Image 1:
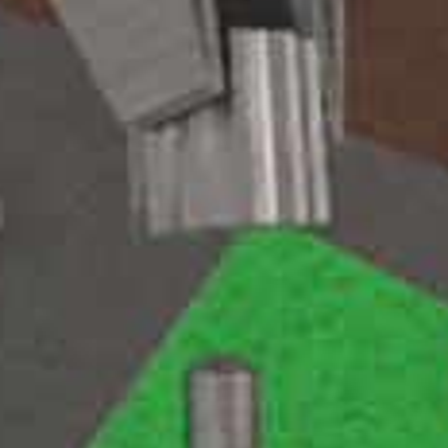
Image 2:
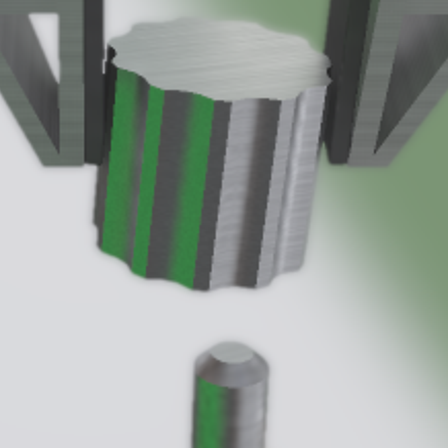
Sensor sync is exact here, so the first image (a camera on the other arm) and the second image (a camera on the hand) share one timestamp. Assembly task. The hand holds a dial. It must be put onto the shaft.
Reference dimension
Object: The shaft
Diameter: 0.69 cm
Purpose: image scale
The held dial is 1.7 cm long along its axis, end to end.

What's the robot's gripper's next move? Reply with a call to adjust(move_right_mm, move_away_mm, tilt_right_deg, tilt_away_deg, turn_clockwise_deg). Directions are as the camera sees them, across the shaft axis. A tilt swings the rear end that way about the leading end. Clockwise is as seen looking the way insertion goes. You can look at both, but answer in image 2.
adjust(3.2, 0.6, -4, 0, 0)

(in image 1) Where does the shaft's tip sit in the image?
(220, 355)

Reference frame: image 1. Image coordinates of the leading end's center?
(232, 229)

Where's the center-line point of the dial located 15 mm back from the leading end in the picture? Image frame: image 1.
(224, 71)

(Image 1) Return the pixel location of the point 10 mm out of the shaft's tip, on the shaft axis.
(217, 244)

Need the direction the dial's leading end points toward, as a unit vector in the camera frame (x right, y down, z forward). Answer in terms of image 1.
[0.07, 0.99, -0.07]

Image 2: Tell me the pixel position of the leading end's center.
(199, 237)

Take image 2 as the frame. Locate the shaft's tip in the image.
(232, 351)

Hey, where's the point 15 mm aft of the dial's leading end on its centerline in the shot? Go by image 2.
(218, 77)

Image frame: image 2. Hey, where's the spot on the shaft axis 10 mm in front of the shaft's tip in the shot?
(236, 253)

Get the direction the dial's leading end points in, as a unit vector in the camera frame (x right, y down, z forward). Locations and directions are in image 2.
[-0.07, 0.91, 0.41]

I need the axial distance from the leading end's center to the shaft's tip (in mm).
12 mm

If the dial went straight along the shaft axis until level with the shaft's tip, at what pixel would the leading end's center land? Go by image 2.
(195, 353)

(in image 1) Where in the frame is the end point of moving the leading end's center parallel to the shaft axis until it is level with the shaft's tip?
(235, 354)

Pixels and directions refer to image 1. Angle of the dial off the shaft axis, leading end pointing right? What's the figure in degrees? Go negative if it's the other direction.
3

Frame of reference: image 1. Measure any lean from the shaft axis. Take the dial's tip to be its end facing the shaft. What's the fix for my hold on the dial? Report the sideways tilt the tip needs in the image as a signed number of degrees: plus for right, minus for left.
-3°
